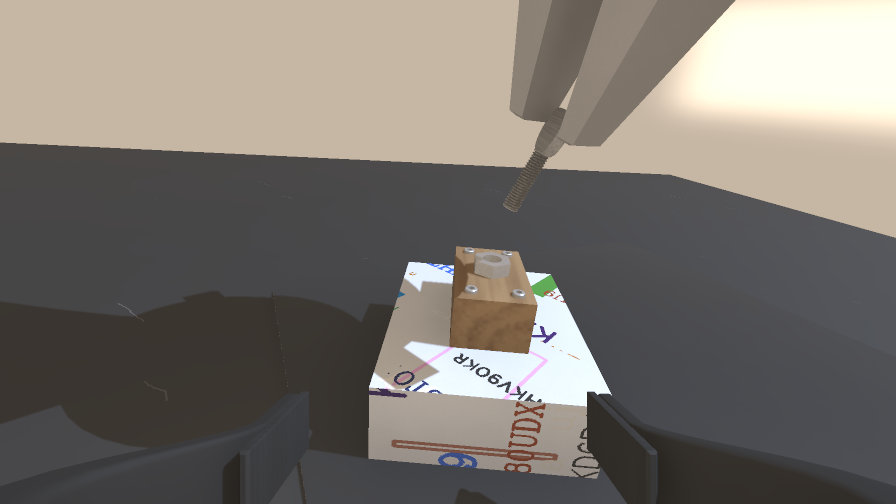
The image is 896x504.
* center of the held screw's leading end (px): (509, 208)
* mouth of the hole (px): (492, 258)
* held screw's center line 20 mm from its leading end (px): (539, 157)
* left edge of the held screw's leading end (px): (502, 204)
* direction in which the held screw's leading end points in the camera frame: [-0.44, 0.81, 0.39]
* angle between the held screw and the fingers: 11 degrees
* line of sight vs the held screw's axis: 77 degrees
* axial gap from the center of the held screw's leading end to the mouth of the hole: 19.5 mm
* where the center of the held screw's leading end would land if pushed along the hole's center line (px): (502, 258)
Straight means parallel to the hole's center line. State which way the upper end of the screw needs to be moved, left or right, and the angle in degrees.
Left, 22 degrees
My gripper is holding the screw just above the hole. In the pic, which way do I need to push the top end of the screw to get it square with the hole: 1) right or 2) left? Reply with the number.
2
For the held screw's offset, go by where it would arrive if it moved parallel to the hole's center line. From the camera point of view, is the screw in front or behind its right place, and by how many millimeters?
Behind, 1.7 mm
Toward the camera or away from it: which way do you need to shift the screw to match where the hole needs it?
Toward
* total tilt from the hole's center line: 22 degrees
